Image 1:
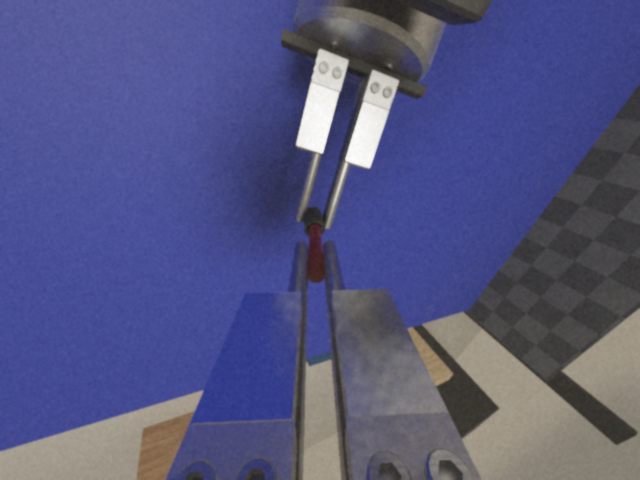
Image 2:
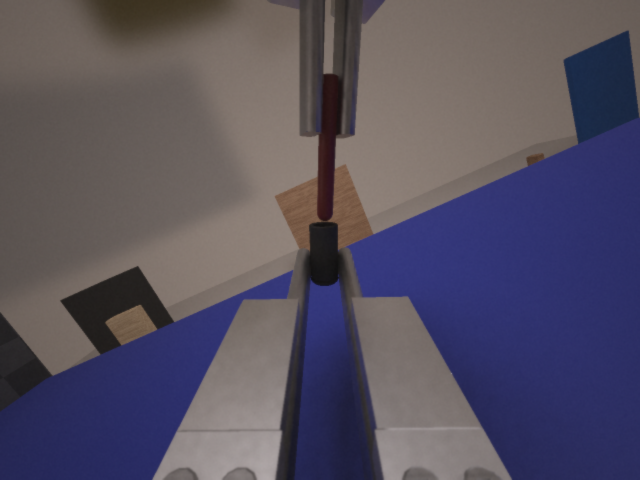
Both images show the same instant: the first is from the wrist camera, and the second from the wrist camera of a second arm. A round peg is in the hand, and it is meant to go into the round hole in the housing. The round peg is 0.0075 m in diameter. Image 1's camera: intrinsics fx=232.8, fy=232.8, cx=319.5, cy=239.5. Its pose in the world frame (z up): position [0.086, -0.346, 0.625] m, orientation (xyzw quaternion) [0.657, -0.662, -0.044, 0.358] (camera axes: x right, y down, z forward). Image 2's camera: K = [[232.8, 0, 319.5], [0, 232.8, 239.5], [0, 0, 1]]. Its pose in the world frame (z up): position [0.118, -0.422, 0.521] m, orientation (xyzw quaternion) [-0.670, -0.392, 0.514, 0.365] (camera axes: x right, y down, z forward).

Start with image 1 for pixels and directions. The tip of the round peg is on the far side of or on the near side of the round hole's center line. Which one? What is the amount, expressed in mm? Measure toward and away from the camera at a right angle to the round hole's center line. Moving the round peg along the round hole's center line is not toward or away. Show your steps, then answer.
Image 1: tip at (314, 227), round hole at (314, 229)
Image 2: tip at (324, 220), round hole at (323, 224)
Let g be the gap along the axis, d the offset away from image 1's camera, and s the offset to the right in image 1
s ≈ 0.3 mm
In image 1 it looks -1.3 mm out along the axis: 0.4 g + 0.92 d = -1.3
In image 2 it looks 1.6 mm out along the axis: 0.98 g + 0.19 d - 0.08 s = 1.6
Solving: g = 2.1 mm, d = -2.3 mm
Answer: Near side, 2.3 mm
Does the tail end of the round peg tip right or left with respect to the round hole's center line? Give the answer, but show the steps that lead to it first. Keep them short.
Tip at (314, 227)
50 mm back along its center line: (316, 266)
If it were straight, that would be at (320, 269)
The difference has a component of 4.2 px left
At about 2.16 px/mm, that's 4.2 / 2.16 = 1.9 mm
Its tail end leans asin(1.9 / 50) = 2° that way, so its tip points right
Answer: Left
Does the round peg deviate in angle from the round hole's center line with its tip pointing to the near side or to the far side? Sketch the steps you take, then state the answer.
If it were straight, the round peg would be seen about 23° from end-on
It's seen about 21° from end-on
Its tail end leans 23 - 21 = 2° to the near side, so its tip points to the far side
Answer: Far side
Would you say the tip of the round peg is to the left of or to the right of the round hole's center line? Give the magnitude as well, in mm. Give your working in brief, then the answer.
Tip at (314, 227), round hole at (314, 229)
Gap along the axis ≈ 2.1 mm
Pushed straight in, it lands at (314, 226)
Its miss has a component of 0.5 px right
Scale that way ≈ 1.5 px/mm
Offset = 0.5 / 1.5 = 0.3 mm
Answer: Right, 0.3 mm
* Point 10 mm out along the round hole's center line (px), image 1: (315, 236)
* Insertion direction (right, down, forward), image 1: [-0.07, -0.44, 0.90]
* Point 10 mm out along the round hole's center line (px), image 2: (322, 203)
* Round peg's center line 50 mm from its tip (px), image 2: (328, 99)
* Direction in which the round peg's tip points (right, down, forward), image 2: [-0.02, 0.96, 0.29]
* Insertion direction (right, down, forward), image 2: [0.03, 0.96, 0.27]
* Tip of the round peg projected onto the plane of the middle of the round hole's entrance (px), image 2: (324, 225)
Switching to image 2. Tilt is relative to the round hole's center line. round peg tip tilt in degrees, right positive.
-3
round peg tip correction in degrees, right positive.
3
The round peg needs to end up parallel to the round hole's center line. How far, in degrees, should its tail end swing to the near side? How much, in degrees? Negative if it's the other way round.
-1
